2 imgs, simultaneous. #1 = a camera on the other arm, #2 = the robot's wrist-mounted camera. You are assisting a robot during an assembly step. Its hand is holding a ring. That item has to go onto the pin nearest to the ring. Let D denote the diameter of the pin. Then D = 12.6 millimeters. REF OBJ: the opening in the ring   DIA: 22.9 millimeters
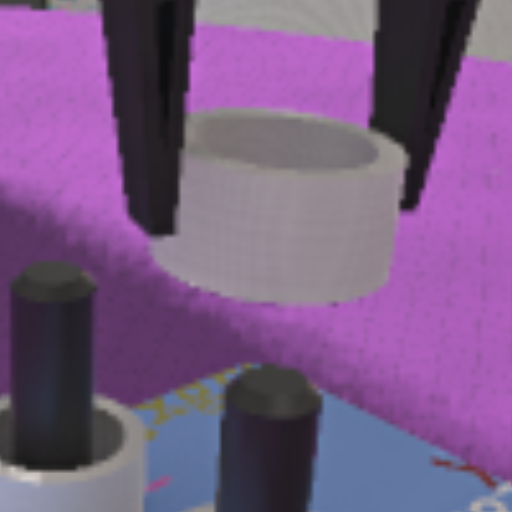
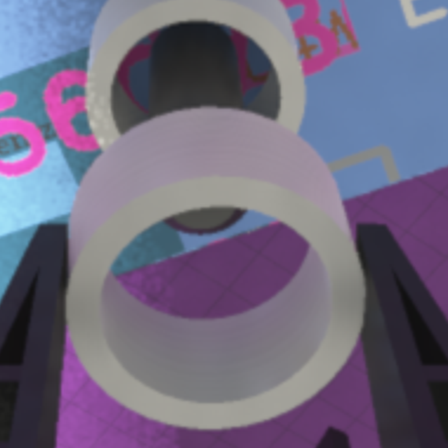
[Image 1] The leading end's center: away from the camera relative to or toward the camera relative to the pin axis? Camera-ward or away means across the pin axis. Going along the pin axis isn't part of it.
away
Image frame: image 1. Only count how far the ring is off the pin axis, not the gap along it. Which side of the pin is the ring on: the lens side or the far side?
the far side
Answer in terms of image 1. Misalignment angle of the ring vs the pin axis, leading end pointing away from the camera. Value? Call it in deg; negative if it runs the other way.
-1
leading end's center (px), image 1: (270, 259)
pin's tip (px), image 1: (274, 379)
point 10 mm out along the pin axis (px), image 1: (281, 306)
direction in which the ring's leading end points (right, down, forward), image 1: [-0.10, 0.83, 0.55]
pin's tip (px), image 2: (201, 197)
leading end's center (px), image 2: (206, 230)
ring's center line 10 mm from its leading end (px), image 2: (212, 279)
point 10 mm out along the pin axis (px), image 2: (204, 240)
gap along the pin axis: 14.7 mm
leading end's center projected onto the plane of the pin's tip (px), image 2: (202, 166)
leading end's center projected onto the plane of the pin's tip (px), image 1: (260, 365)
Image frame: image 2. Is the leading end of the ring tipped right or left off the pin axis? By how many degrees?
2 deg left
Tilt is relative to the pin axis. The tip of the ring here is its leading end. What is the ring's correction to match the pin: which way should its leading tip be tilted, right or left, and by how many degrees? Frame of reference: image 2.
Right, 2 degrees
